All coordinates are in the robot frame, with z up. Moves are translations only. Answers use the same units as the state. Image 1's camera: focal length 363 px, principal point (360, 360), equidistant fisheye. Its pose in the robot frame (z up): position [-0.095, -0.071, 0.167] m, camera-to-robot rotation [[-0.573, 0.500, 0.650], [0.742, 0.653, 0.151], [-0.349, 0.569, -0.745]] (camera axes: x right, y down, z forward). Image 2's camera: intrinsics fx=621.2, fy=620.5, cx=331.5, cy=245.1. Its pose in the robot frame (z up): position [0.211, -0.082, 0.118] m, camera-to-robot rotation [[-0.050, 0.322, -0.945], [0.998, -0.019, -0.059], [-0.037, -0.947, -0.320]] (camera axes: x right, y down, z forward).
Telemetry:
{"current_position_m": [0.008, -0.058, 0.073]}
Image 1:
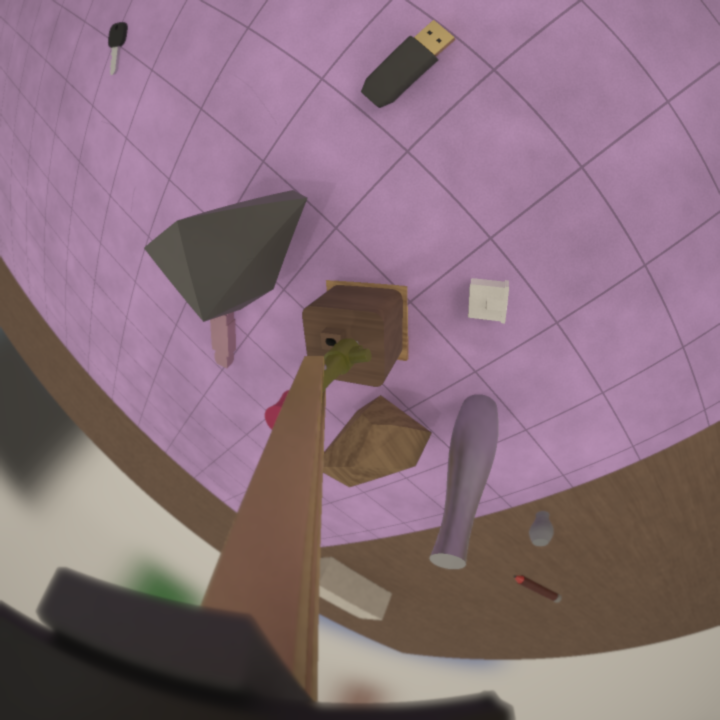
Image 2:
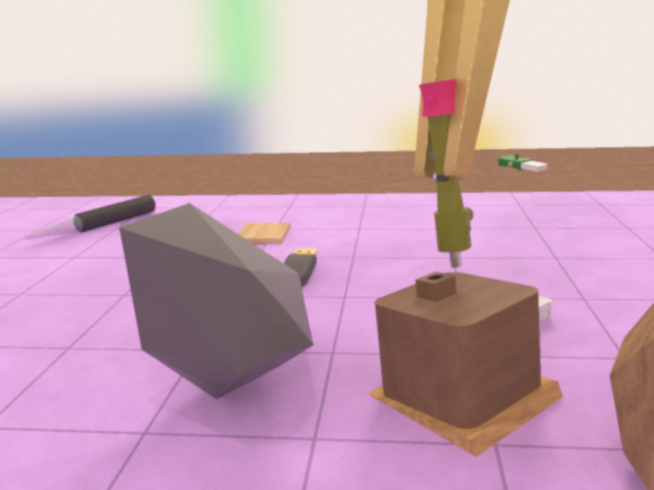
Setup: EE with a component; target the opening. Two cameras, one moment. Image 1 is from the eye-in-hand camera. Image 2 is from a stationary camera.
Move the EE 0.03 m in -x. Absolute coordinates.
[-0.022, -0.058, 0.073]

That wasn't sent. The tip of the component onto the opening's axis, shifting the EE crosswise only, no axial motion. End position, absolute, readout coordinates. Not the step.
[0.017, -0.066, 0.073]
